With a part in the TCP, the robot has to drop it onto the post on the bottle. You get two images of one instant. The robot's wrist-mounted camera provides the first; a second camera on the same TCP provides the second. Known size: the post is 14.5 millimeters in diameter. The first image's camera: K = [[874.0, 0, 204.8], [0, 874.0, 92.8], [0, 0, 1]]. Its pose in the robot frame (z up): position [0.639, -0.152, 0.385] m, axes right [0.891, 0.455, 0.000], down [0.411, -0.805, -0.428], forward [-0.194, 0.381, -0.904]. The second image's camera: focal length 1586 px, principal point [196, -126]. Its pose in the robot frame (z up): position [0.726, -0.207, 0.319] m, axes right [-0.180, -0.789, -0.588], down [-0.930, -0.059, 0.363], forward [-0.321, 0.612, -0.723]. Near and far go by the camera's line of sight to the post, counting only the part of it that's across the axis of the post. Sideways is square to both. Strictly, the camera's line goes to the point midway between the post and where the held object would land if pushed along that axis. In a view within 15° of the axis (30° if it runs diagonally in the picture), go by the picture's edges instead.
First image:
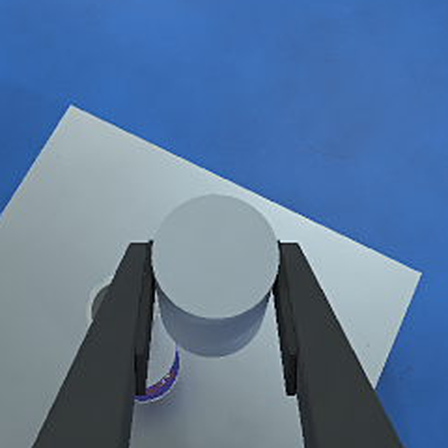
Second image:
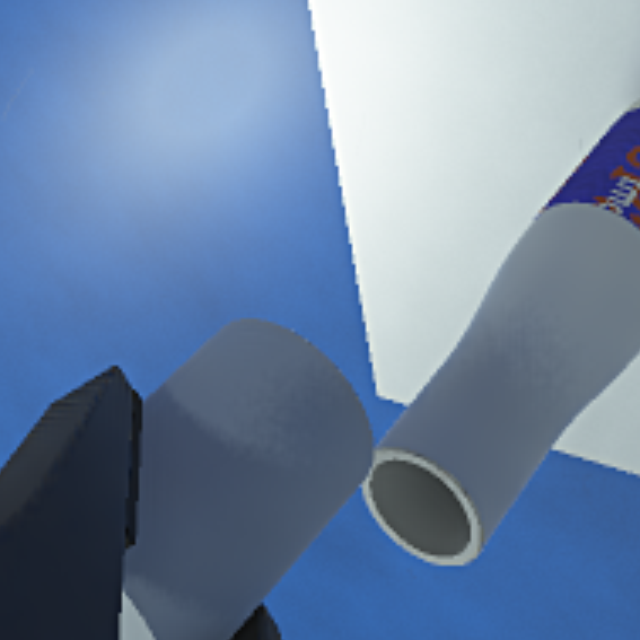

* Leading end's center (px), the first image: [212, 303]
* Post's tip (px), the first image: [121, 310]
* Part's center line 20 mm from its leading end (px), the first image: [214, 274]
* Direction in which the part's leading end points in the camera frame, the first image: [-0.01, 0.46, 0.89]
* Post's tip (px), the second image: [419, 508]
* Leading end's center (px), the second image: [290, 404]
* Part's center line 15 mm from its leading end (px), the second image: [198, 501]
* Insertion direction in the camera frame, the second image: [0.59, -0.36, 0.72]
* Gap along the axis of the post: 8 mm
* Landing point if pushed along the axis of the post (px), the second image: [330, 359]
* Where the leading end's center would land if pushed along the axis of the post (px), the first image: [212, 311]
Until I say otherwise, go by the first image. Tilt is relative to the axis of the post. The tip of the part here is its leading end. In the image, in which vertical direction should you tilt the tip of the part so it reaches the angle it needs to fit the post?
Up
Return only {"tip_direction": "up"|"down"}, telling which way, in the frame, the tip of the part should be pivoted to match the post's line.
{"tip_direction": "up"}
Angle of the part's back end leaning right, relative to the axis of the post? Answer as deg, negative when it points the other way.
1
